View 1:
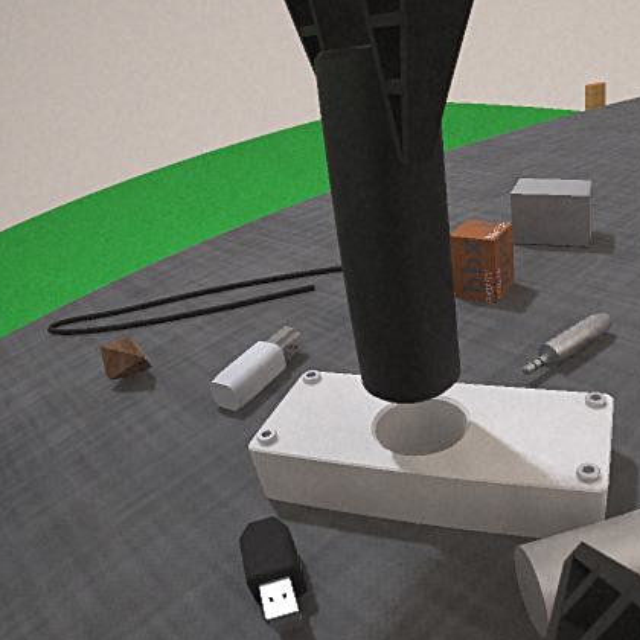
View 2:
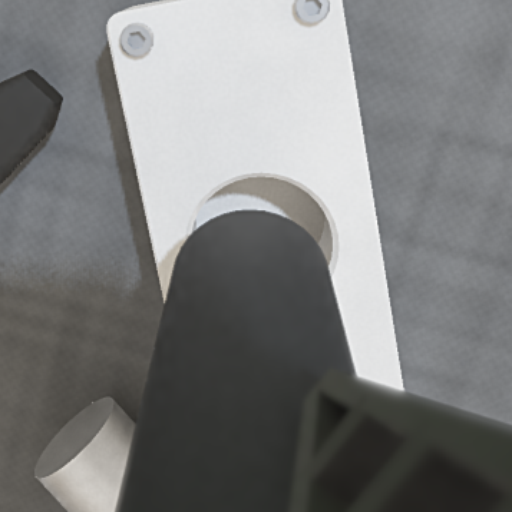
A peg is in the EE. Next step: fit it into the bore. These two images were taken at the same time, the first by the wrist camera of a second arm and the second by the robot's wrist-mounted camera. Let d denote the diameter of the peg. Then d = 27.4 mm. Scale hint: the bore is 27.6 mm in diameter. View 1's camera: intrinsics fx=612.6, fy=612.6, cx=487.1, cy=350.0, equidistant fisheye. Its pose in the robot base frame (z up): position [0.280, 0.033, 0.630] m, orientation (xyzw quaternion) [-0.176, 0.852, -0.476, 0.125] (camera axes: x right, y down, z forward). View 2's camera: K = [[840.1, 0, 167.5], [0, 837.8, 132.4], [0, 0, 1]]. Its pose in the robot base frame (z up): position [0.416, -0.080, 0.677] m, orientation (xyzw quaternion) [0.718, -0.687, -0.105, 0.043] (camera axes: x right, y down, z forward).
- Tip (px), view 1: (411, 378)
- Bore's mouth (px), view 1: (420, 422)
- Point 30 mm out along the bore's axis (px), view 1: (409, 333)
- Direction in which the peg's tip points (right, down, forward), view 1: [0.05, 0.86, 0.51]
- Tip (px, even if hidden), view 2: (250, 281)
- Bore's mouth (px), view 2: (261, 246)
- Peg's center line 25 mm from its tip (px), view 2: (251, 347)
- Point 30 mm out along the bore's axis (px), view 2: (264, 310)
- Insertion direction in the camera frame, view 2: [0.09, -0.21, 0.97]
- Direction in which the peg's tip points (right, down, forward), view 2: [0.09, -0.21, 0.97]
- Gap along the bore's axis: 17 mm
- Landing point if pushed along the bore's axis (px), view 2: (250, 248)
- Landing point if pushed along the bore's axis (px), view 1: (418, 427)
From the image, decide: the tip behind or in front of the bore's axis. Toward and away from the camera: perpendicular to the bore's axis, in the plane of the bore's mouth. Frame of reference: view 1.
In front
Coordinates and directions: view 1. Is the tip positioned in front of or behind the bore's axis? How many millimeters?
In front, 2 mm
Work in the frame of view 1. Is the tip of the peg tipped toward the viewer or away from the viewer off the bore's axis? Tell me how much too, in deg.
0°
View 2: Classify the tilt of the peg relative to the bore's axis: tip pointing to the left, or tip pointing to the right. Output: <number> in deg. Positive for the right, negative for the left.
0
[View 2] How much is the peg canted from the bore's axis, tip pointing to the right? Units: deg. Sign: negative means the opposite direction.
0
